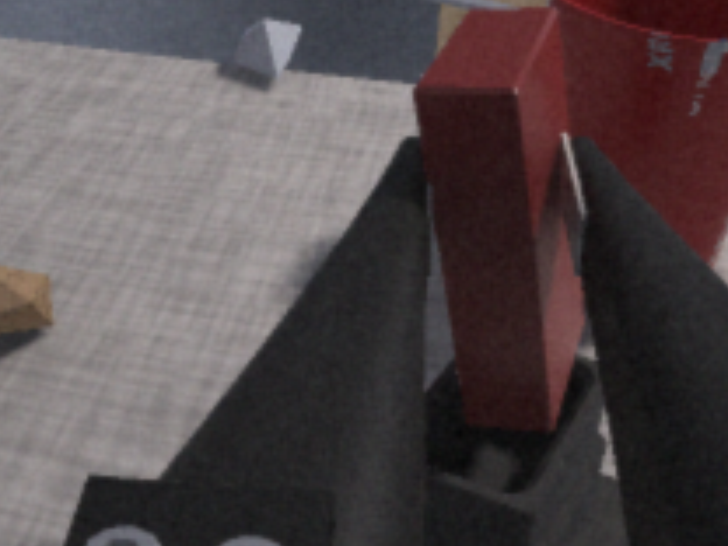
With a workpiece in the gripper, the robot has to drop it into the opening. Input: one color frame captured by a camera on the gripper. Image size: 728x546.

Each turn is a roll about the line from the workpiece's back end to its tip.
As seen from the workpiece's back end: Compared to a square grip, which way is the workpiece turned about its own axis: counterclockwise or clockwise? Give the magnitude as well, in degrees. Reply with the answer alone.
clockwise, 17°
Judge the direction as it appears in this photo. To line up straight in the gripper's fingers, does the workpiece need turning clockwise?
no
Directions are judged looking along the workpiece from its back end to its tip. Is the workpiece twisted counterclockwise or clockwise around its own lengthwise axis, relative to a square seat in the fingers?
clockwise
